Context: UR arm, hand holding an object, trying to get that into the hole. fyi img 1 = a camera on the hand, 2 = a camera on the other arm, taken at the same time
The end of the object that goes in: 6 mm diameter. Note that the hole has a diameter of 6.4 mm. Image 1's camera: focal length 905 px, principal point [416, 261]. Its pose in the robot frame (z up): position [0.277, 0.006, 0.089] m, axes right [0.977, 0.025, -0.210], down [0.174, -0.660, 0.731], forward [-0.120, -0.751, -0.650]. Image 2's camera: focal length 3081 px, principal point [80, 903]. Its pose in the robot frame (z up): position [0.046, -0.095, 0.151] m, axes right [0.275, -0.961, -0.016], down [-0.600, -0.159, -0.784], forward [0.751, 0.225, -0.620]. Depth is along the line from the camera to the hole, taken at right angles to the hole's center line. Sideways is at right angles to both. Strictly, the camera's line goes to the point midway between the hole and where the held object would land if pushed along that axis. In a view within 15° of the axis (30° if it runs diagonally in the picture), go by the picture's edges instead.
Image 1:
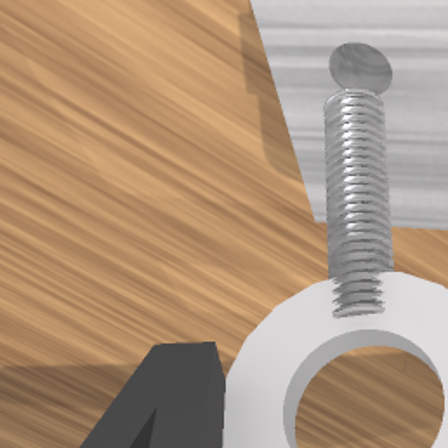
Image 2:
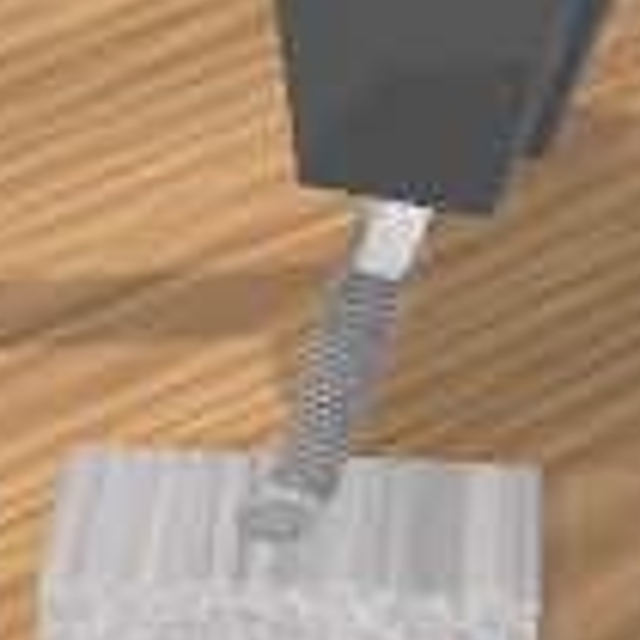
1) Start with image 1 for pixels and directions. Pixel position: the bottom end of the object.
[354, 106]
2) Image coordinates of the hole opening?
[360, 70]
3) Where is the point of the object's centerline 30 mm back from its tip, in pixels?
[366, 403]
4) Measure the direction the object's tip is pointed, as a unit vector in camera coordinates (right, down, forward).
[-0.07, -0.88, 0.47]
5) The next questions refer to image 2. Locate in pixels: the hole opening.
[274, 521]
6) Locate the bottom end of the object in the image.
[299, 490]
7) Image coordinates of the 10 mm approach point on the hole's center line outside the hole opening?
[277, 413]
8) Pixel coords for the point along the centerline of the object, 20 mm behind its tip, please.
[379, 255]
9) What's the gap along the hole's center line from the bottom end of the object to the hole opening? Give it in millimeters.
3.1 mm
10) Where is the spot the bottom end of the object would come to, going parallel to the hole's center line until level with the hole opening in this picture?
[298, 523]
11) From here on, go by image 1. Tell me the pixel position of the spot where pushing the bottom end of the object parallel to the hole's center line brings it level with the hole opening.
[362, 86]
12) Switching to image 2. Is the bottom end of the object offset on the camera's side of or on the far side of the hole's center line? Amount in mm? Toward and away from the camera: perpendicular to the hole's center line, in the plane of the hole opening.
camera's side, 0.3 mm
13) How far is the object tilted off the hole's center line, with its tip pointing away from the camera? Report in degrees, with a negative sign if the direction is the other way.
-13.3
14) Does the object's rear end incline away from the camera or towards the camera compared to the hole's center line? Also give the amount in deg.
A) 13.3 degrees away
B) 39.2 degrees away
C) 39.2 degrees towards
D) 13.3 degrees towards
A
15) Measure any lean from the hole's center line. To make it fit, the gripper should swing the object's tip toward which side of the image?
Right
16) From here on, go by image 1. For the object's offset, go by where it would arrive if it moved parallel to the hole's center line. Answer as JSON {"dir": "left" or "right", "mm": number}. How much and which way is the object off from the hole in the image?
{"dir": "right", "mm": 0.7}
